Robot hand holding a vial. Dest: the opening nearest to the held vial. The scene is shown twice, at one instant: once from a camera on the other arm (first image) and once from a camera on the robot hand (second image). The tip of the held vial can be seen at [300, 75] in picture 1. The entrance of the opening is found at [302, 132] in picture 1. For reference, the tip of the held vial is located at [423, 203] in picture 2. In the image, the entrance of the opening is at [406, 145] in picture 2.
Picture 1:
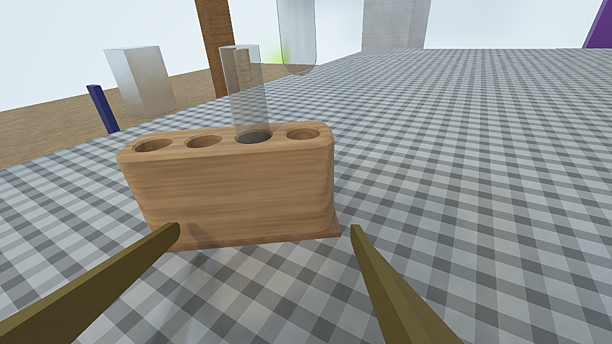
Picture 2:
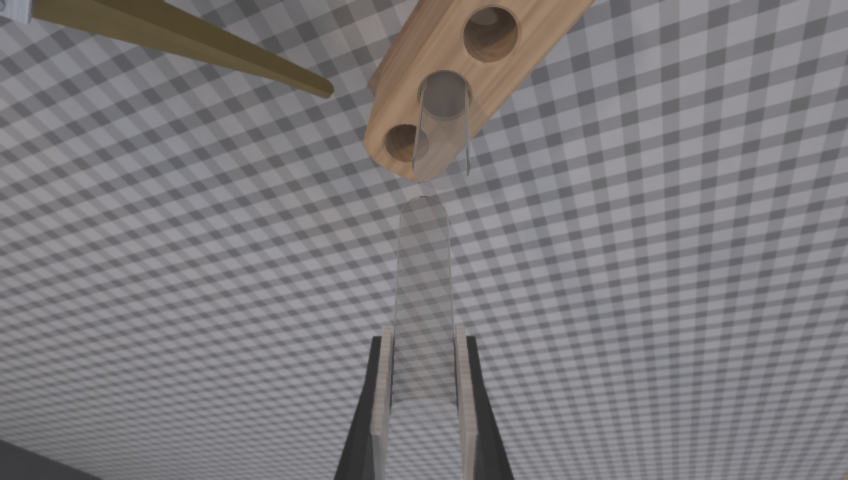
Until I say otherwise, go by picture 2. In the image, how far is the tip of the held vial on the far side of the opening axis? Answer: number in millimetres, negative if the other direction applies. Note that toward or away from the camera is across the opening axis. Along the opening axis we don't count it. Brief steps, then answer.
Picture 2: tip at [423, 203], opening at [406, 145]
Picture 1: tip at [300, 75], opening at [302, 132]
Let g be the gap along the axis, d the offset away from picture 2's camera, and s the offset to the right in picture 2
s ≈ 8.7 mm
In picture 2 it looks 18.8 mm out along the axis: 0.56 g + 0.83 d - 0.04 s = 18.8
In picture 1 it looks 27.7 mm out along the axis: 0.93 g + 0.18 d + 0.32 s = 27.7
Solving: g = 25.7 mm, d = 5.7 mm
Answer: +5.7
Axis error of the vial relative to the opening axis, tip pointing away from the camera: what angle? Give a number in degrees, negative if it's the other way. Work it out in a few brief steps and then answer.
Tip at [423, 203]
50 mm back along its center line: [423, 327]
If it were straight, that would be at [413, 324]
The difference has a component of 1.9 px further from the camera
At about 2.06 px/mm, that's 1.9 / 2.06 = 0.9 mm
Its back end leans asin(0.9 / 50) = 1° that way, so its tip points nearer to the camera
Answer: -1
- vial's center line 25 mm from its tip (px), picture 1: [296, 15]
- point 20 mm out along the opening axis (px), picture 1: [300, 92]
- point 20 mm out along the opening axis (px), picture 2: [401, 178]
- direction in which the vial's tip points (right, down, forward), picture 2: [0.00, -0.73, 0.68]
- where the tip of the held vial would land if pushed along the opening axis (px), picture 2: [427, 160]
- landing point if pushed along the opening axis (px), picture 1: [303, 125]
